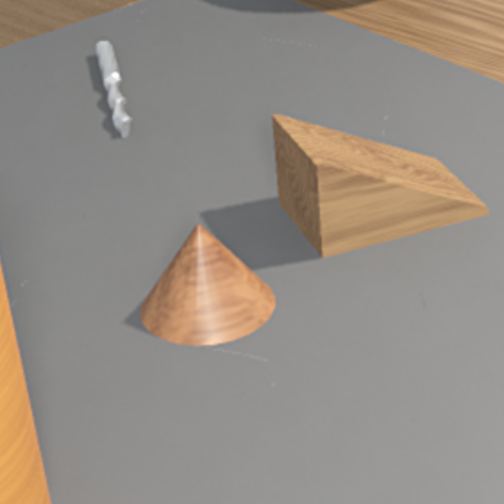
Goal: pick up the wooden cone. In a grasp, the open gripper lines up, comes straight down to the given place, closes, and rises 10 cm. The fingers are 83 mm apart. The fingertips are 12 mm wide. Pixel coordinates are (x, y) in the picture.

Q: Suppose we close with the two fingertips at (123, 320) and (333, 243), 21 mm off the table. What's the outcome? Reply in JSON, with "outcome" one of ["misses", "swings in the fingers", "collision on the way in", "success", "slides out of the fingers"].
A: {"outcome": "misses"}
